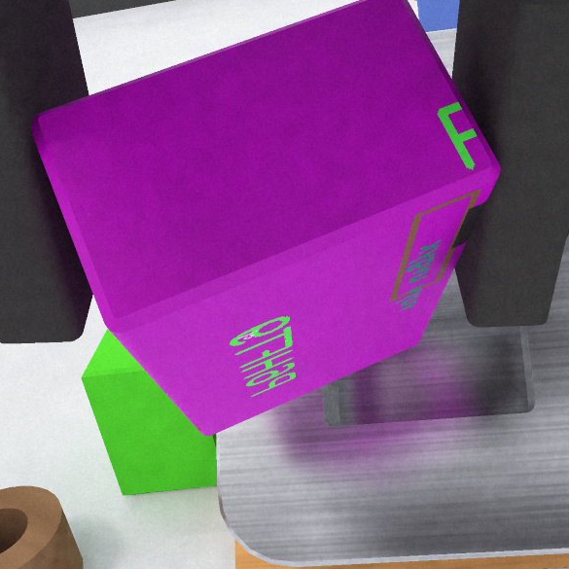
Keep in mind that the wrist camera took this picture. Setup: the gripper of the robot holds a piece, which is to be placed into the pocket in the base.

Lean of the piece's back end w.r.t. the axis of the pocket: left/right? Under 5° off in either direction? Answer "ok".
Right

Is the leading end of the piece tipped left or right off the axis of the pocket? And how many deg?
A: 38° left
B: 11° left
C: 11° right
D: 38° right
B

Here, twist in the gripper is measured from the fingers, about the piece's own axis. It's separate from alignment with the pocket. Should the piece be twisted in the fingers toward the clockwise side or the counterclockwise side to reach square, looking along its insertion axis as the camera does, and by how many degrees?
the clockwise side, 22 degrees

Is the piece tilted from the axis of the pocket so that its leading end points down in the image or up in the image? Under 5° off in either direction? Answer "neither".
neither

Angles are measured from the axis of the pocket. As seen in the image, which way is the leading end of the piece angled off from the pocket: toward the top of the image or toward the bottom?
bottom

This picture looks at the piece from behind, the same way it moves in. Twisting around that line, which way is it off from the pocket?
Counterclockwise.

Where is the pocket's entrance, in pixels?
(423, 356)

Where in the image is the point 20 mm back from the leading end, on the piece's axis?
(281, 272)

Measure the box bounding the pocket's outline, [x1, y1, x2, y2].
[319, 286, 536, 427]

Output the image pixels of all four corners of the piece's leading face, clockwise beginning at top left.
(160, 314), (361, 232), (414, 340), (207, 431)

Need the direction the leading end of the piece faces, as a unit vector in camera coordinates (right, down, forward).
[-0.05, 0.31, 0.95]

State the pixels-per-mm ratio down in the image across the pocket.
7.1

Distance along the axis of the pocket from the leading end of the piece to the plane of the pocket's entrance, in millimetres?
Unclear from nearly end-on: roughly 14 to 26 mm. A side view would settle it.

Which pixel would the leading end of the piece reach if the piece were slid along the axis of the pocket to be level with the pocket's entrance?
(316, 357)

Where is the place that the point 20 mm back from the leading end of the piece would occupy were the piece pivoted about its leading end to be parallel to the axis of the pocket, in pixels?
(241, 279)
